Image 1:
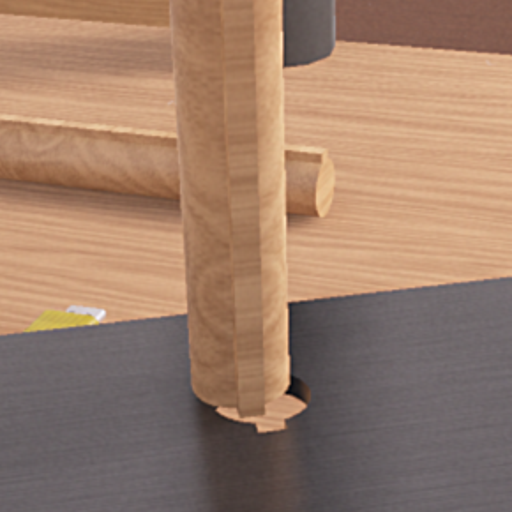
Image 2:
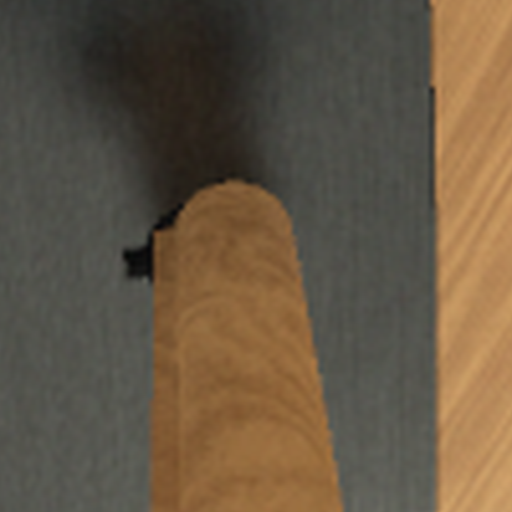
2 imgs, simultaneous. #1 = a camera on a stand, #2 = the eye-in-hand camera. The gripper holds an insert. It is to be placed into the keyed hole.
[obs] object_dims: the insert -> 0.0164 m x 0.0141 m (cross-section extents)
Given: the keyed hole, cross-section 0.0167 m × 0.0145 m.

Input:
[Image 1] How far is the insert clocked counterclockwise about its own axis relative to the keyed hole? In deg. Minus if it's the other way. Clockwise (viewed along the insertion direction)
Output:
+1
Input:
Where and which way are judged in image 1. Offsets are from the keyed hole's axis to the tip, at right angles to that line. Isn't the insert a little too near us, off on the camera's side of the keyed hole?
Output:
No
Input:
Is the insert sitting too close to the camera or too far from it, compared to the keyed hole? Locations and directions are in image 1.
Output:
Too far
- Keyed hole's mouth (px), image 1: (261, 395)
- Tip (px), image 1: (240, 381)
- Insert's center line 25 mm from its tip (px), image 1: (234, 228)
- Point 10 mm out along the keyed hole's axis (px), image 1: (258, 334)
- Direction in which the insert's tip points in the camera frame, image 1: [0.00, 0.87, 0.49]
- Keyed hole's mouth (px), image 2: (203, 257)
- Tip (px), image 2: (233, 237)
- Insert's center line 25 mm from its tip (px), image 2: (242, 326)
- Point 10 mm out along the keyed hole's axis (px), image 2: (209, 290)
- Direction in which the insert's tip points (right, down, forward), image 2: [0.05, -0.52, 0.85]
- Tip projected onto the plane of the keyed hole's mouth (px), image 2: (233, 236)
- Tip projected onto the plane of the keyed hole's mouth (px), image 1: (240, 384)
